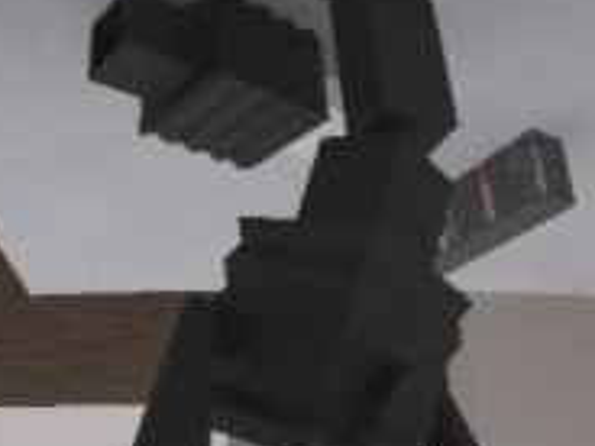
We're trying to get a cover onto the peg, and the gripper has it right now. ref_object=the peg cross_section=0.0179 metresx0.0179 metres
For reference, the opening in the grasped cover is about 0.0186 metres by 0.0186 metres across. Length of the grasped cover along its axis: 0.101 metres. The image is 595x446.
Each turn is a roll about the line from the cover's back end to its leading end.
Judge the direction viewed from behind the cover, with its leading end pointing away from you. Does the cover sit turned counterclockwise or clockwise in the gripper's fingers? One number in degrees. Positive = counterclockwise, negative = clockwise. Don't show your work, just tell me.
-30.4
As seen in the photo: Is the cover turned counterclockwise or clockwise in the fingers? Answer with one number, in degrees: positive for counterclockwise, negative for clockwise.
-30.4
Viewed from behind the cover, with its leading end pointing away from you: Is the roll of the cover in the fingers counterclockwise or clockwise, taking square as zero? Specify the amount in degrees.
Clockwise, 30.4 degrees
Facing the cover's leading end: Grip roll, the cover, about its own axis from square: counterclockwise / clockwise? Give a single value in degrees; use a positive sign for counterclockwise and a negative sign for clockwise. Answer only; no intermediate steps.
30.4
